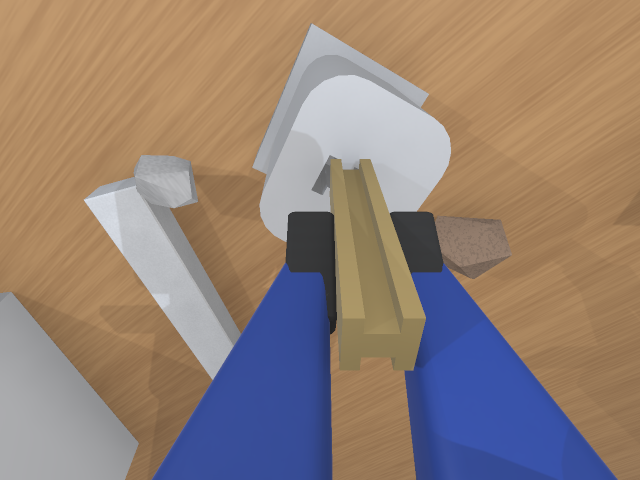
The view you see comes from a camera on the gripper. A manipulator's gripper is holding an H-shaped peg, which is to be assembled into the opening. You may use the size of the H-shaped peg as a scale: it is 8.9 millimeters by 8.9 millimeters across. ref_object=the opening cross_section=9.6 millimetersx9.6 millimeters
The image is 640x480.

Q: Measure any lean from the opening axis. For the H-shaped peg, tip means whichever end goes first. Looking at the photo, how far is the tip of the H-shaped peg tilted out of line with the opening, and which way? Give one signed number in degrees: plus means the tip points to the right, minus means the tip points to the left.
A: 2°

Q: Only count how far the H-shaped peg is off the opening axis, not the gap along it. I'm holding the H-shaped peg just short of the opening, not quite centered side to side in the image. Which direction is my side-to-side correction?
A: Leftward.

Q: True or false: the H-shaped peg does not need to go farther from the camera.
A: False

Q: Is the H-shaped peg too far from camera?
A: No

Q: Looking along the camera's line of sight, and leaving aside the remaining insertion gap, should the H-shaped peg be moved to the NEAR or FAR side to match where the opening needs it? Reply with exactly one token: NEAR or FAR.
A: FAR

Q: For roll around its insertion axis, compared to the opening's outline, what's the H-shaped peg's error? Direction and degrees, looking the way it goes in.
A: Counterclockwise 27°

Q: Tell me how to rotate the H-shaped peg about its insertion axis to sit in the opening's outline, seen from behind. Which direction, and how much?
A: Clockwise, 27 degrees

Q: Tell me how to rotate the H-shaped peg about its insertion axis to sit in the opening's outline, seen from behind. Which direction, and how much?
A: Clockwise, 27 degrees
